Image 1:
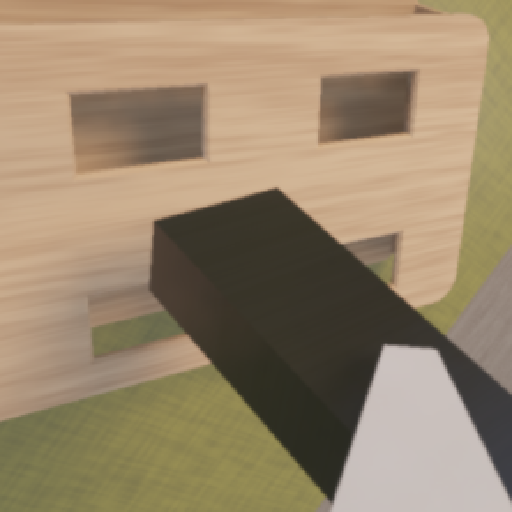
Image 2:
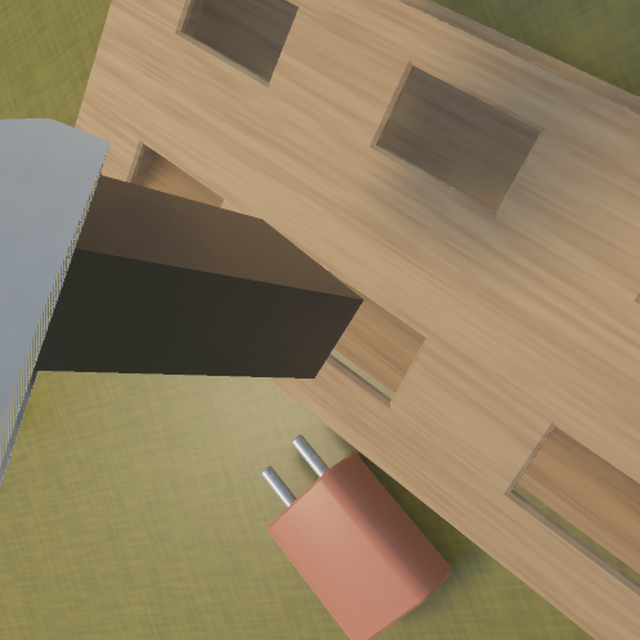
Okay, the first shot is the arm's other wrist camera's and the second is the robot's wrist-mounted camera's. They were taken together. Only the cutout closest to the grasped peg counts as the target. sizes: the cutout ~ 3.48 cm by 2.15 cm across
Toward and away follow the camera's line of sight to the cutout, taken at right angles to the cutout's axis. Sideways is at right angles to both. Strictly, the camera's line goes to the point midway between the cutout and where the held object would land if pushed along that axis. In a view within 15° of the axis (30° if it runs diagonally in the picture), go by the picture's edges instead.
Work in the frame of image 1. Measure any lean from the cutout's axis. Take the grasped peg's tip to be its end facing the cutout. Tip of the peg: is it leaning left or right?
Left.

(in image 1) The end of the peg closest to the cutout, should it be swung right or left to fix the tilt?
It should be swung right.

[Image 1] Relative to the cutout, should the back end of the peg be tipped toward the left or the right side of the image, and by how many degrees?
Toward the left side, 9 degrees

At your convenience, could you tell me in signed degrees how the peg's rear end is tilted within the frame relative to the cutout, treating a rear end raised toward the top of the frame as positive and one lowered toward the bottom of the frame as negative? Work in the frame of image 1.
-14°

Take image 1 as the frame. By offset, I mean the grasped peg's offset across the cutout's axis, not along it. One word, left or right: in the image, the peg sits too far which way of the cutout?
right

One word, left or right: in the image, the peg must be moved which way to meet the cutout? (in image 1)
left

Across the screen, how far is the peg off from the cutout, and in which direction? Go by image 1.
3.6 mm to the right

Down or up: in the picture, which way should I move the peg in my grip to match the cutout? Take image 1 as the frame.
up
